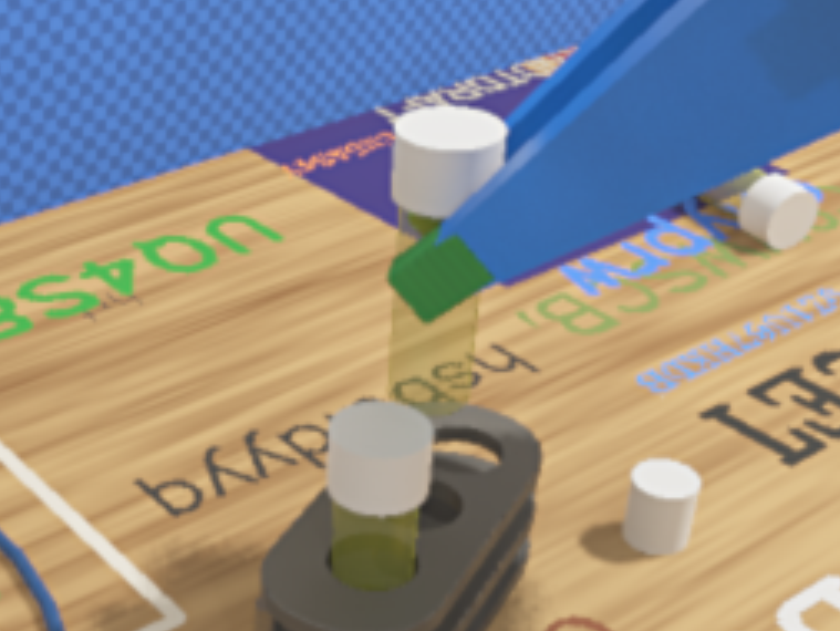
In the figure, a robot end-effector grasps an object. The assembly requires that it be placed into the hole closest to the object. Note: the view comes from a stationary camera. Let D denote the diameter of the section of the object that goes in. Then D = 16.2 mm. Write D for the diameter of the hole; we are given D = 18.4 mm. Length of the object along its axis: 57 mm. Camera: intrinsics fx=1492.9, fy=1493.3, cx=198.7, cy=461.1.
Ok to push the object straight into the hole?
Yes. It's lined up and straight, so slide it straight in.
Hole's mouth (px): [418, 502]
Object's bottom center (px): [427, 396]
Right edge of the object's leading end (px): [464, 399]
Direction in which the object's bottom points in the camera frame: [0.02, 0.82, 0.58]
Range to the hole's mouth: 31.6 cm
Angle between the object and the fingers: 47°
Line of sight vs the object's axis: 58°
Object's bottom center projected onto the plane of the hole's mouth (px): [419, 501]
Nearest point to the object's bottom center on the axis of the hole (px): [427, 397]
